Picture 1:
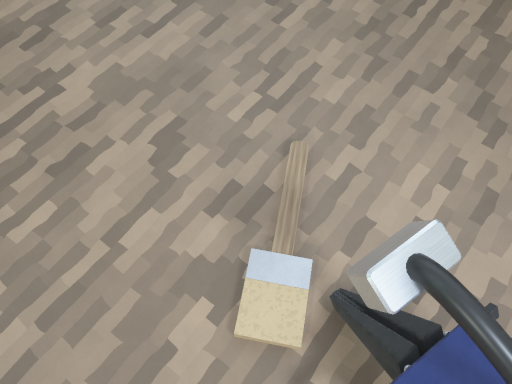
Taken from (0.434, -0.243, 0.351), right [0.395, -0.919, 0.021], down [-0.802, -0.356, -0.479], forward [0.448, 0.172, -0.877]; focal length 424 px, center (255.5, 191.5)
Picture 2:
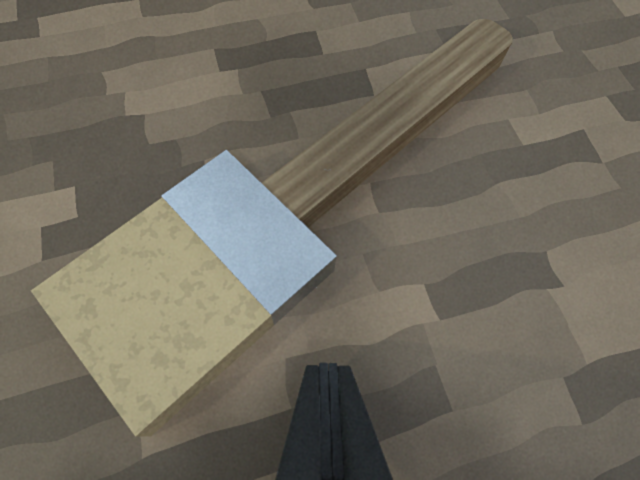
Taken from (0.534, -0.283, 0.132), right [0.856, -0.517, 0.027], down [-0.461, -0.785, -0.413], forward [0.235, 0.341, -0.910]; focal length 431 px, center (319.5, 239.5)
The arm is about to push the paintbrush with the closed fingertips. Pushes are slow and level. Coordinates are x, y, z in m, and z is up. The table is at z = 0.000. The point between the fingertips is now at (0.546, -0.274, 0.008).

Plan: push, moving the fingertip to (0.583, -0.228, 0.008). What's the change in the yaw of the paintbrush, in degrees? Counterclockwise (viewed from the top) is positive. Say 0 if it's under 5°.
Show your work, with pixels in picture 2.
The push goes from (327, 380) to (348, 197).
In picture 2, it goes mostly up.
The center of mass is at (283, 207).
The push's line passes right of the center of mass.
Pushing up, right of the center of mass, turns it counterclockwise.
Answer: 9
